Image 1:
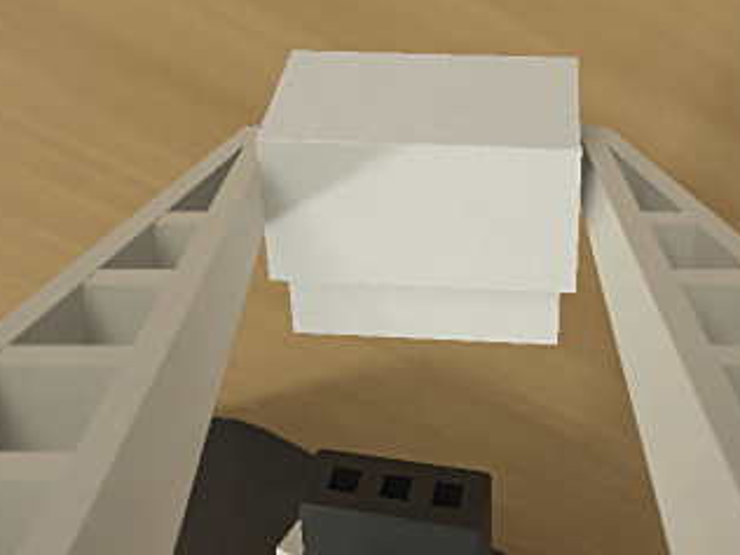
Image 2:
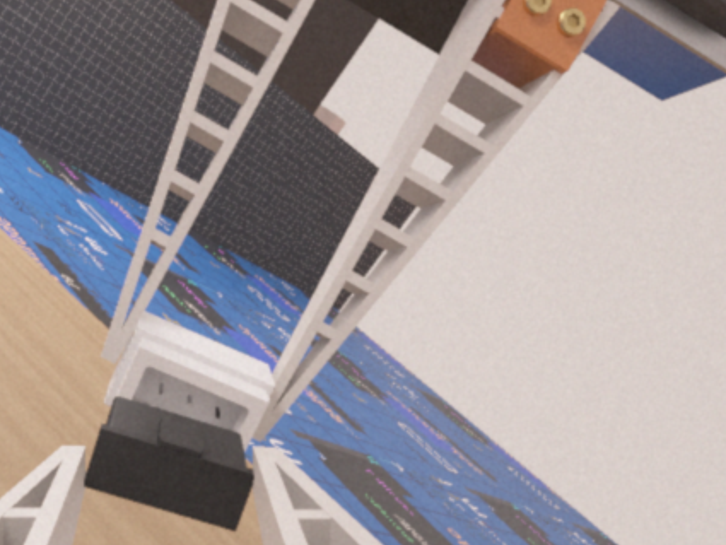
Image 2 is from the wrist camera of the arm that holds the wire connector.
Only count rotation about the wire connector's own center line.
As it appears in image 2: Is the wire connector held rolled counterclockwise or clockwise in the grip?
clockwise
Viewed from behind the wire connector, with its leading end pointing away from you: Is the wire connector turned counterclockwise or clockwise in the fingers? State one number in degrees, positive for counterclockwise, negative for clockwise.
-17
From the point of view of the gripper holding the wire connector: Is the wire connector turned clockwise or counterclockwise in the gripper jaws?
clockwise
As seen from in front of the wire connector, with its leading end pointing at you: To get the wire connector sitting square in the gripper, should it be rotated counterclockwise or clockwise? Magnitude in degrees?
clockwise, 17 degrees
